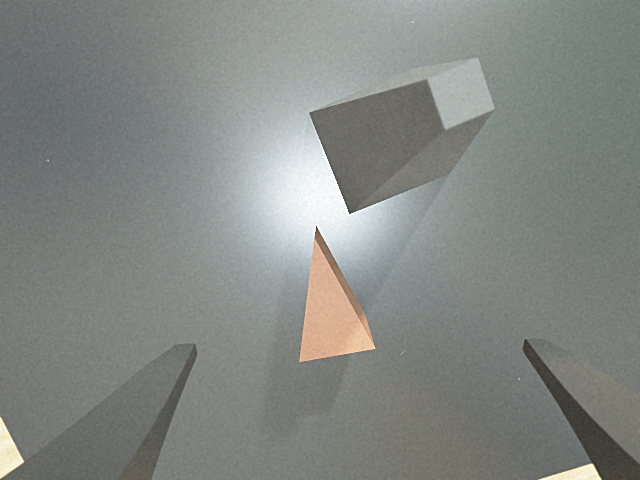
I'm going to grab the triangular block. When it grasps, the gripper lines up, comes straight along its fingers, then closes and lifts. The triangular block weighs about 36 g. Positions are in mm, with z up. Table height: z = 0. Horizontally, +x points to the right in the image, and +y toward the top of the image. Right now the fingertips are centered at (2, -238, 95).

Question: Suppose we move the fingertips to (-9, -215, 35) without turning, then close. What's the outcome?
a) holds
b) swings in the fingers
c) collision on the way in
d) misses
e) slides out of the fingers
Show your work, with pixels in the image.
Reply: Open fingertips: (211, 242) and (435, 238)
Their height above the table: 35 mm
Way in: clear.
The fingers overlap it by 10 mm from their tips.
Width at the pads: 4 mm
Once gripped, the pads press on it about 20° from head-on.
Weight: about 36 g
Center of mass: (329, 301)
The pads can hold that.
Answer: a
